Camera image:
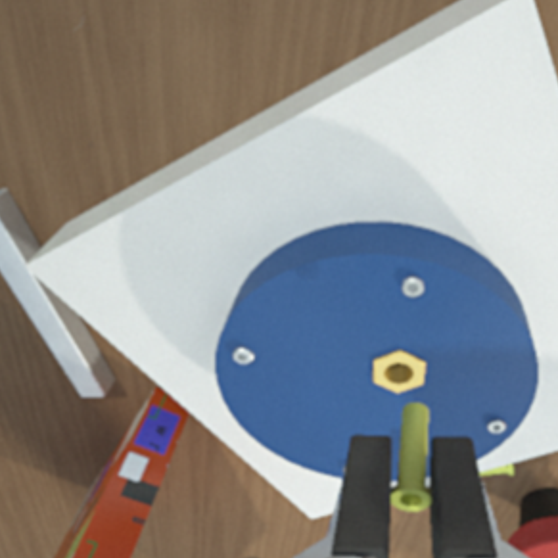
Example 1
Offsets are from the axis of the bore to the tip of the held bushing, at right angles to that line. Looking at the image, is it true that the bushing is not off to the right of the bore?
No
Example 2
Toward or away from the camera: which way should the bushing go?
Away from the camera
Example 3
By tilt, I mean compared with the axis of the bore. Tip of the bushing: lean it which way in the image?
Left
